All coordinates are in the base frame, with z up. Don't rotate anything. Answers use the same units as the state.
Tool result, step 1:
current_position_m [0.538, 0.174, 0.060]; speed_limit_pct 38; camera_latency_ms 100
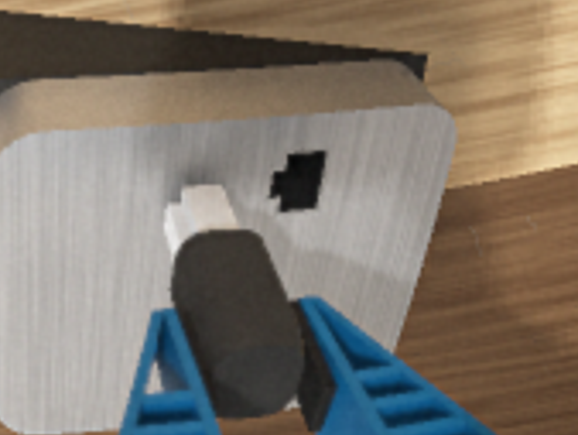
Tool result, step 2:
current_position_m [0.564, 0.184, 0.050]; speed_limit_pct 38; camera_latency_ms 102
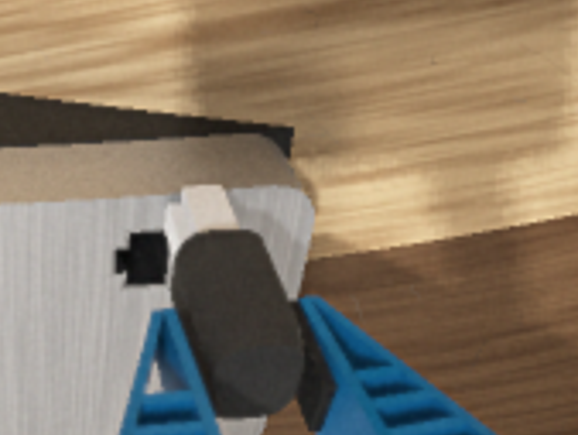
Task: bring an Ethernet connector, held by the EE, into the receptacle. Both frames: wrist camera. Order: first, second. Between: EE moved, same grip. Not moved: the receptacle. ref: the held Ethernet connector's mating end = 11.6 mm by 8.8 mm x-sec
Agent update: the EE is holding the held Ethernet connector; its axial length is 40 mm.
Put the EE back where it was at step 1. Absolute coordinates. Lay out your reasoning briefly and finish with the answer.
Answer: Now at [0.564, 0.184, 0.050]
Move by [-0.026, -0.010, 0.010]
x: 0.564 - 0.026 = 0.538
y: 0.184 - 0.010 = 0.174
z: 0.050 + 0.010 = 0.060
Answer: [0.538, 0.174, 0.060]

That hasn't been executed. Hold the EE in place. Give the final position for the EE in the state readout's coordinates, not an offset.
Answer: [0.564, 0.184, 0.050]
